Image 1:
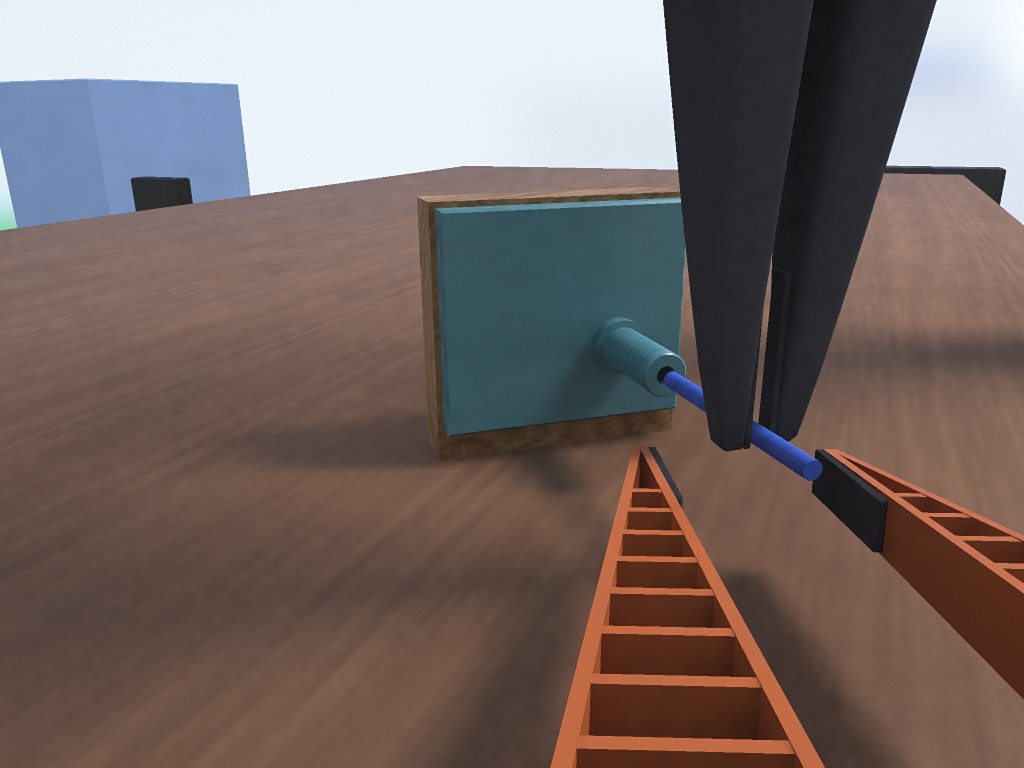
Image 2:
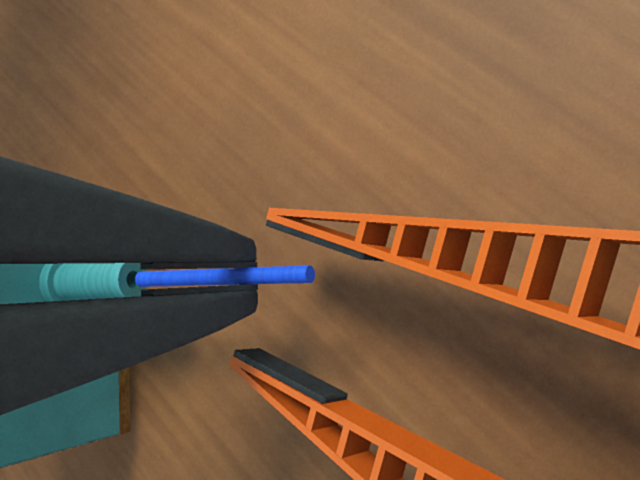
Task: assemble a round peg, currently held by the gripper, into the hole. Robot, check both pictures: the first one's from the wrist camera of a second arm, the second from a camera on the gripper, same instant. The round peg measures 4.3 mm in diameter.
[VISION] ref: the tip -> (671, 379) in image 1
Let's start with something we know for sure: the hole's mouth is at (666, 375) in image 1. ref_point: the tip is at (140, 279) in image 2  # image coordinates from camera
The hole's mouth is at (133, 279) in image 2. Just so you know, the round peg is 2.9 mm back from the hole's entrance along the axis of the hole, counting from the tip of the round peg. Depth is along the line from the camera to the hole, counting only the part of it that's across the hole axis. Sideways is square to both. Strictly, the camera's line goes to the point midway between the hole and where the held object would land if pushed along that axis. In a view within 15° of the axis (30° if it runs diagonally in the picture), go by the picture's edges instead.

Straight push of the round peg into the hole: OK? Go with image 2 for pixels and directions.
Yes. It's lined up and straight, so guide it straight in.
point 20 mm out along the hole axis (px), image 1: (705, 400)
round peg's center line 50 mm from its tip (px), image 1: (789, 455)
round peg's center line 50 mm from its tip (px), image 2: (285, 274)
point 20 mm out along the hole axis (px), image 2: (185, 277)
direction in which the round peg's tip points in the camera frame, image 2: [-0.86, 0.05, 0.52]
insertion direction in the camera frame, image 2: [-0.86, 0.05, 0.52]
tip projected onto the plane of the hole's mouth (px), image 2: (133, 279)
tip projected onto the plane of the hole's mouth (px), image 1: (665, 376)
